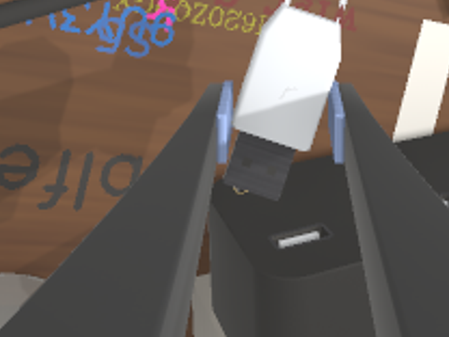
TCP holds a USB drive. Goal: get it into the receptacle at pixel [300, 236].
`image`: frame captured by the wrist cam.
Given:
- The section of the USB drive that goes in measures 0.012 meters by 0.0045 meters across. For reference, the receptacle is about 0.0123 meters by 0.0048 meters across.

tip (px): (250, 189)
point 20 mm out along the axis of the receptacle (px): (299, 151)
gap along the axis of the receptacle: 17 mm
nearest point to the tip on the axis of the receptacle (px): (299, 166)
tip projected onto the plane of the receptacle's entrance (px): (252, 263)

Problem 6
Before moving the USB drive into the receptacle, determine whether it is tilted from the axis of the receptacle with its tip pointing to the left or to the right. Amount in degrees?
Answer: left, 20°

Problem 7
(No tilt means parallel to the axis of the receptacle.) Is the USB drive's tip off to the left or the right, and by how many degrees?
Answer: The left, 20°

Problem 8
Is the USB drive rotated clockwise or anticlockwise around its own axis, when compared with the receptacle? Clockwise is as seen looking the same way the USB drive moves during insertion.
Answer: clockwise

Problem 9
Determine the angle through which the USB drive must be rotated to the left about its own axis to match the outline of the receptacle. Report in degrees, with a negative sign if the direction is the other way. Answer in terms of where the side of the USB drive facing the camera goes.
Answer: -22

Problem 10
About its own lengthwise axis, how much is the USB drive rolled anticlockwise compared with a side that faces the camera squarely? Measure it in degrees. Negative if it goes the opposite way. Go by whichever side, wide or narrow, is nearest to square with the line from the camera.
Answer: +5

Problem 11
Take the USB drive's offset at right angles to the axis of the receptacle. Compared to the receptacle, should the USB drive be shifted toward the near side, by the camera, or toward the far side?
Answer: Toward the far side, 10 mm.

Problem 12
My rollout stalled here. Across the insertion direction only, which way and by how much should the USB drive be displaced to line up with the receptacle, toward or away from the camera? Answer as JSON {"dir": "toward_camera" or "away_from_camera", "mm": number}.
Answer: {"dir": "away_from_camera", "mm": 10}

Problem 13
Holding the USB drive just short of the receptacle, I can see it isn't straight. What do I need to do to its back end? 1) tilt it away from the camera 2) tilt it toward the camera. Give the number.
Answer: 2
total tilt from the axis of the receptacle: 21°
